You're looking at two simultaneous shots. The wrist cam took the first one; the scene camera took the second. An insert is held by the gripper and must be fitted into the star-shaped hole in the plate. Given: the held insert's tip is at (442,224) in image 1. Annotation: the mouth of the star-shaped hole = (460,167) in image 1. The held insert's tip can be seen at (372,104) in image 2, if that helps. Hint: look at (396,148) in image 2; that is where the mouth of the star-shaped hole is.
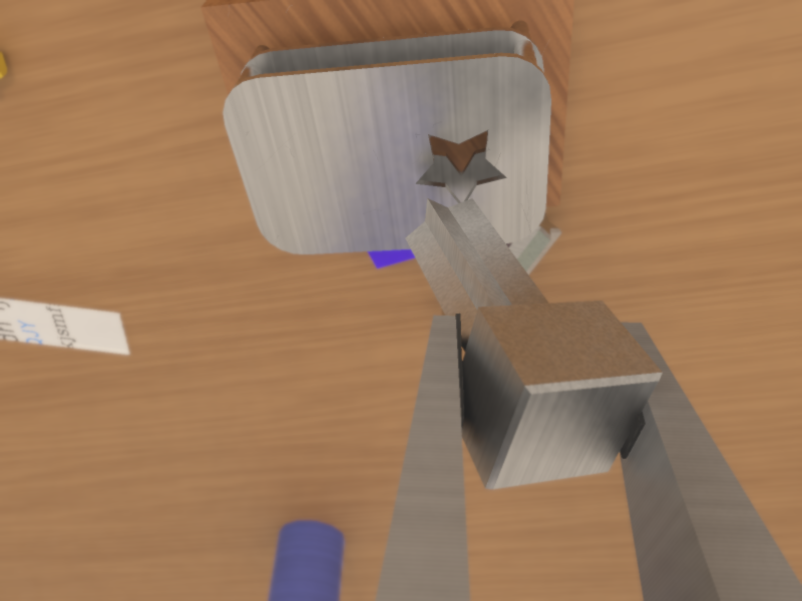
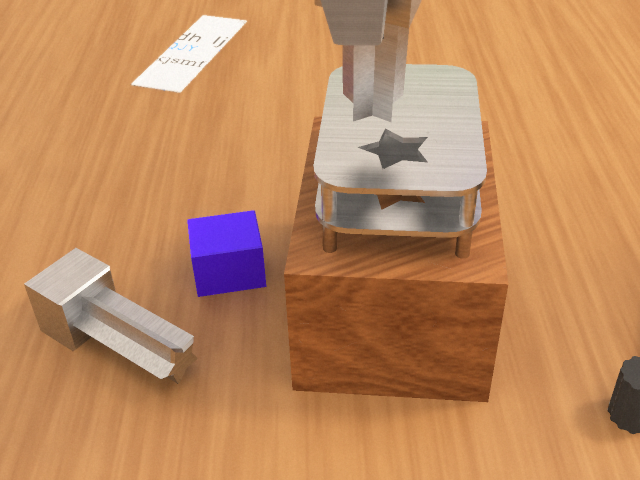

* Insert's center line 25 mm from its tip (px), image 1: (476,279)
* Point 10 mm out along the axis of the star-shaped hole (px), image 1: (460,188)
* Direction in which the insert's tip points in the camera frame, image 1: [-0.27, -0.61, 0.75]
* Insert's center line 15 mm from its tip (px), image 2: (373,73)
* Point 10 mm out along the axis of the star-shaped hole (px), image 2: (397,123)
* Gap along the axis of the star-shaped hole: 13.9 mm
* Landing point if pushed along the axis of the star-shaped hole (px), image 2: (372,139)
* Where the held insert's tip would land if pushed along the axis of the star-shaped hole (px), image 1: (442,195)
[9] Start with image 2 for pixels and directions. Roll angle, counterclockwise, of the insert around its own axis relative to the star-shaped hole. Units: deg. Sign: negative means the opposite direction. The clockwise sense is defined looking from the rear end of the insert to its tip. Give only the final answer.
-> -16
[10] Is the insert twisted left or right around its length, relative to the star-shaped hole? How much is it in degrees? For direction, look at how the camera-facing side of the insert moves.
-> 16 degrees left
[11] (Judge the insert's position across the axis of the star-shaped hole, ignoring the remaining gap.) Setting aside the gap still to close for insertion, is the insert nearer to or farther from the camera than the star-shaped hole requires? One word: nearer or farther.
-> farther
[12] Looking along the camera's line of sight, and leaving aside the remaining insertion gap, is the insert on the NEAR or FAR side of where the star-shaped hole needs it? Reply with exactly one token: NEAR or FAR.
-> FAR
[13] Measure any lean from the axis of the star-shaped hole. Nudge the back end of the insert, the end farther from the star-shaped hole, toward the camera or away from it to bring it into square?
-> Away from it
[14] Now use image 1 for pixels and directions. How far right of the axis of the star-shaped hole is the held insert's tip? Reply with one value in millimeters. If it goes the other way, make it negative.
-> -4.8
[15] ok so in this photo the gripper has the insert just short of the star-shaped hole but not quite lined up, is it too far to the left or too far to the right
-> too far to the left
